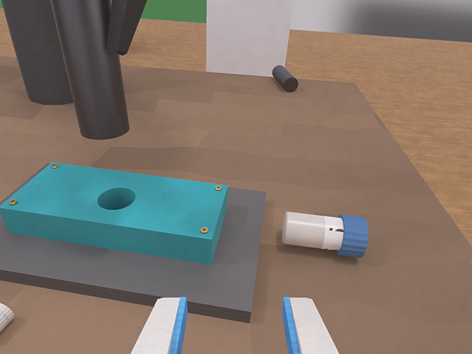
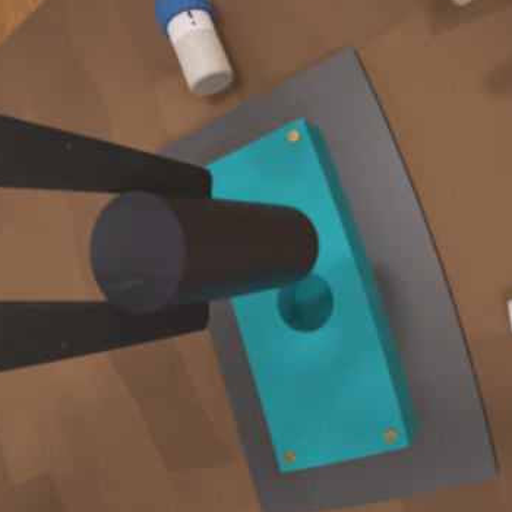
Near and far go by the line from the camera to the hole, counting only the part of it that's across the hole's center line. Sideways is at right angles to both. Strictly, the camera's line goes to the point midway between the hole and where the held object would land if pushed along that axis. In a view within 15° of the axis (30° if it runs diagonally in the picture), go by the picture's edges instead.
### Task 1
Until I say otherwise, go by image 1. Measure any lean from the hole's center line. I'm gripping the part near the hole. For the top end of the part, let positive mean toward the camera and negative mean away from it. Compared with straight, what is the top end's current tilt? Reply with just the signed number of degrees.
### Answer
-2
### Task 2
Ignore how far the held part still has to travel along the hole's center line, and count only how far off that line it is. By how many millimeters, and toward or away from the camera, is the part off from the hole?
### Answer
24.9 mm toward the camera.
